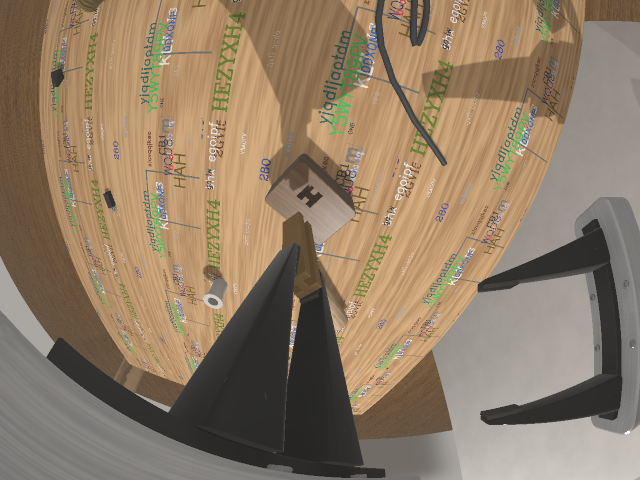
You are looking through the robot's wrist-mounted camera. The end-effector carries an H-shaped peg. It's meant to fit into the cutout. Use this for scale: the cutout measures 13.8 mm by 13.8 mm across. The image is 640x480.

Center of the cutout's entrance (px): [309, 196]
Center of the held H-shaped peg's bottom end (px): [296, 223]
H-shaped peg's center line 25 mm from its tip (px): [298, 246]
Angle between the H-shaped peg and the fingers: 8 degrees
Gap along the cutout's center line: 28.5 mm
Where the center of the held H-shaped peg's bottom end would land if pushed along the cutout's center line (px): [301, 204]

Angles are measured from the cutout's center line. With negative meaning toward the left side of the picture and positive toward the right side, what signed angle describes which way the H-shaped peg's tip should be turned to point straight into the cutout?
+8°

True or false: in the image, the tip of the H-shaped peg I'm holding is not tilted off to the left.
False

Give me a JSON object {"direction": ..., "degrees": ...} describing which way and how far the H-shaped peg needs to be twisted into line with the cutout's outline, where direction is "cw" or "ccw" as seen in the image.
{"direction": "ccw", "degrees": 11}

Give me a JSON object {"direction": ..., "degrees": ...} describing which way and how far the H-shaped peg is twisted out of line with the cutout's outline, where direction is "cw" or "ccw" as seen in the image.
{"direction": "cw", "degrees": 11}

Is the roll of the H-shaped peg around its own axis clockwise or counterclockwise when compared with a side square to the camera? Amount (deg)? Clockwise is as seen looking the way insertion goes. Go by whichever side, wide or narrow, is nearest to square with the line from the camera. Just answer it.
33 degrees counterclockwise

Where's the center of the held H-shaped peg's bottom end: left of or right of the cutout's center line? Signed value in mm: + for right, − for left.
-5.1

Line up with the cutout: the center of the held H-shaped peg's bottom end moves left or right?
Right

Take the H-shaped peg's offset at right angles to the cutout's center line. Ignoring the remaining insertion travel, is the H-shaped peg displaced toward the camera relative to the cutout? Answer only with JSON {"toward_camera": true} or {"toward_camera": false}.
{"toward_camera": false}

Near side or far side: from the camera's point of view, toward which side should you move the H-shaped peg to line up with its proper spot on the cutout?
Near side

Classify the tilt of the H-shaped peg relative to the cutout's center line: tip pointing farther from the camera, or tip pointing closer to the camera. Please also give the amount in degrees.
0 degrees
